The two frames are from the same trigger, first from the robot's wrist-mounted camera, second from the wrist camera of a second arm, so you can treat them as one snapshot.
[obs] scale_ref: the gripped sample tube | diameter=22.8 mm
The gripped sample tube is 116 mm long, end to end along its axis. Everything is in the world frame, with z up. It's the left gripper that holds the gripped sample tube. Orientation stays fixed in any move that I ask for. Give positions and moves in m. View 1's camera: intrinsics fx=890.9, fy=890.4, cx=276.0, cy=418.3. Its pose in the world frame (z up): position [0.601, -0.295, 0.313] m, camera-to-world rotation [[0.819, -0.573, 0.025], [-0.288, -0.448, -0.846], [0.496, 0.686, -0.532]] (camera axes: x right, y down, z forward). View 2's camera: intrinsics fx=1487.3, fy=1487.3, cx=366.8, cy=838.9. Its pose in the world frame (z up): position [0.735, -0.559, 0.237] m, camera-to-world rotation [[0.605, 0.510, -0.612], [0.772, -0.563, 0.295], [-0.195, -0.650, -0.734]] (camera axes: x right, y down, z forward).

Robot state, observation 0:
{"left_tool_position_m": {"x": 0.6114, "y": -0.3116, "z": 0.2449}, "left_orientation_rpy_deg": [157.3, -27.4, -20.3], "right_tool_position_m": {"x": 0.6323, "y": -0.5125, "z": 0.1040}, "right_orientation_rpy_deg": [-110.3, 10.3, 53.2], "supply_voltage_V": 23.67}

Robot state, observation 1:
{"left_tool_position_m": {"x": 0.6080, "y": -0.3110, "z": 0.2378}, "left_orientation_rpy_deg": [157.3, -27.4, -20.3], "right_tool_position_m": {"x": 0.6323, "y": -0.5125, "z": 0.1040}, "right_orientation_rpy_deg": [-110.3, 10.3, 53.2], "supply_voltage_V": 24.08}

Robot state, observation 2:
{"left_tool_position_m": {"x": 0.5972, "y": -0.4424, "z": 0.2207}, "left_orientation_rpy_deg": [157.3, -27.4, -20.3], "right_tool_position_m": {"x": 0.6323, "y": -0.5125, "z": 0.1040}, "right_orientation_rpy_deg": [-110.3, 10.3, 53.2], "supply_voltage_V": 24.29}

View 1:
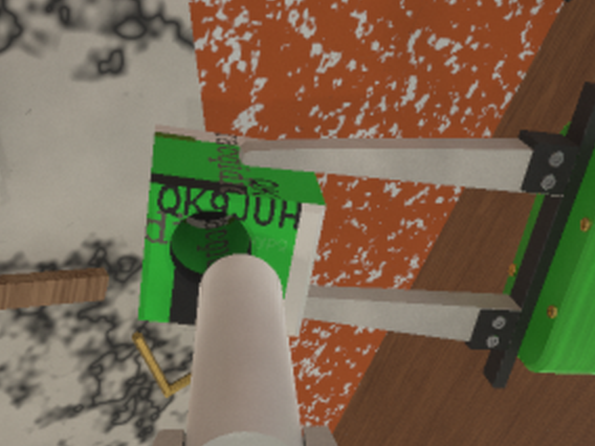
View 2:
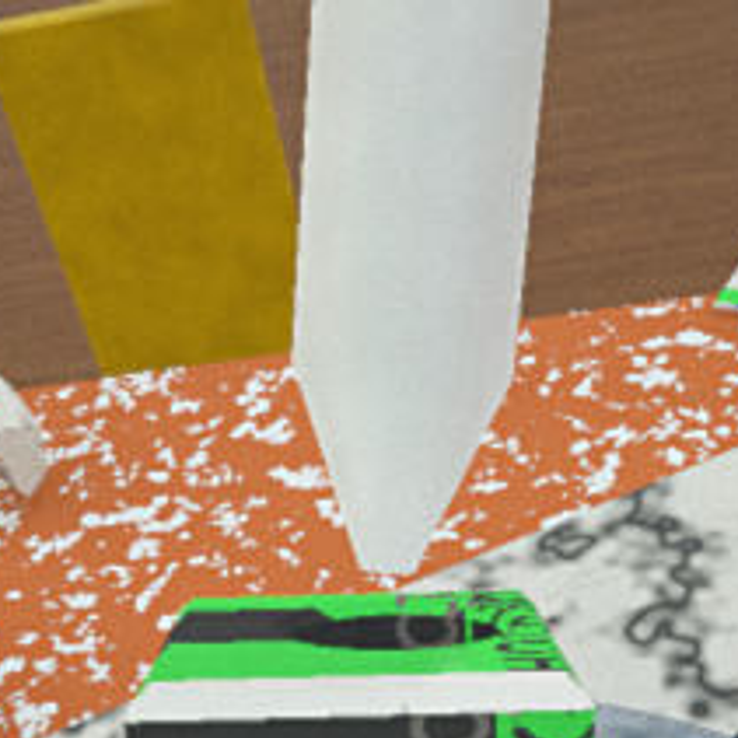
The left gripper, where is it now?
{"x": 0.5972, "y": -0.4424, "z": 0.2207}
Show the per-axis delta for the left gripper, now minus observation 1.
{"x": -0.0108, "y": -0.1314, "z": -0.0171}
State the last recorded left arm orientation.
[157.3, -27.4, -20.3]
